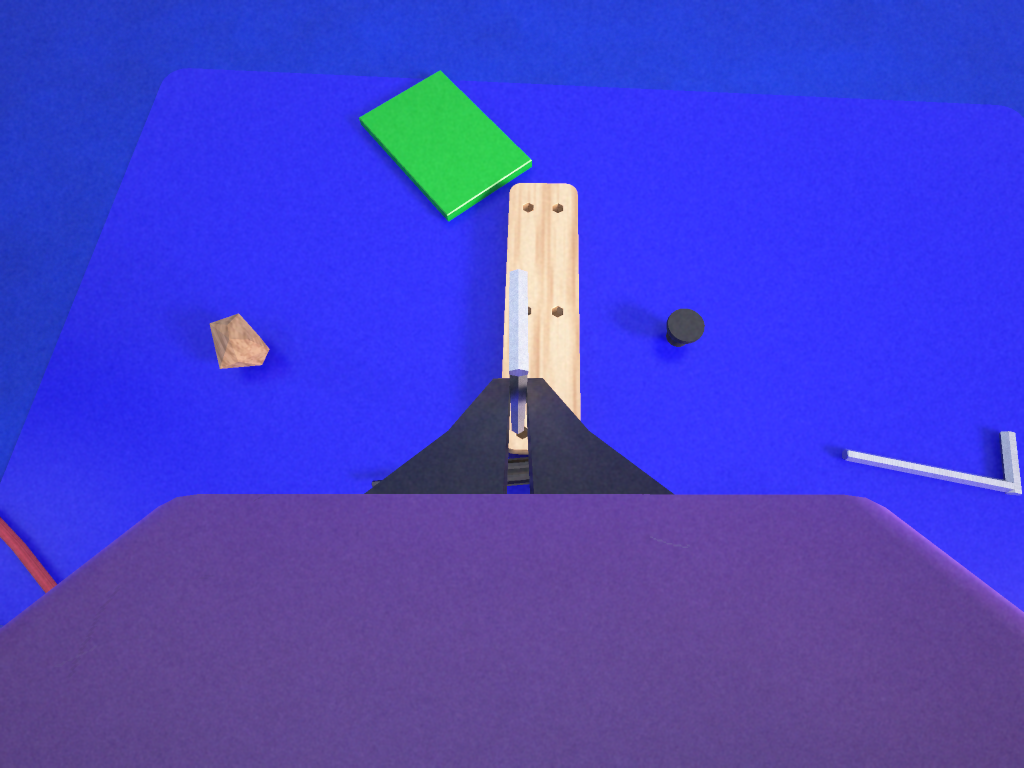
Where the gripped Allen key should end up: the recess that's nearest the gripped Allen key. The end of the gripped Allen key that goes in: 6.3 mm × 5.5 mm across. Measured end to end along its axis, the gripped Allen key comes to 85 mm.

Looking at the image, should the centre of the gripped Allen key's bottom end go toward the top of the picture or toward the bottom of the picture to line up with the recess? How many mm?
4.6 mm up

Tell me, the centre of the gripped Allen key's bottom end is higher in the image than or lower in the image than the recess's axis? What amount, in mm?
4.6 mm lower

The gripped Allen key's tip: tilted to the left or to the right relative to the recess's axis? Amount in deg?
0°

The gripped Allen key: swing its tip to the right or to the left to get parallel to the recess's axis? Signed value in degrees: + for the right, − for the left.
0

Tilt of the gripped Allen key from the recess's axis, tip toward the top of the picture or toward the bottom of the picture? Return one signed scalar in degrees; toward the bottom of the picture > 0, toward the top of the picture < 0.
0

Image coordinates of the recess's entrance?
(522, 432)

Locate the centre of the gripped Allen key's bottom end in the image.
(517, 427)

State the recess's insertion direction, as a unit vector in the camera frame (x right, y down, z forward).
[0.01, 0.32, 0.95]

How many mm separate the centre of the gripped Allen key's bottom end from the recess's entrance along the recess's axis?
Unclear from nearly end-on: roughly 18 to 44 mm. A look from the side would help.

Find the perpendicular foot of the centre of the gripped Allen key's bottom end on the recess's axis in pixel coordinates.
(522, 417)

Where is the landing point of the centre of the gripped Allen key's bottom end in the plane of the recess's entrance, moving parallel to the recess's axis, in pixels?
(517, 441)

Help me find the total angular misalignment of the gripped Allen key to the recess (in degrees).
0
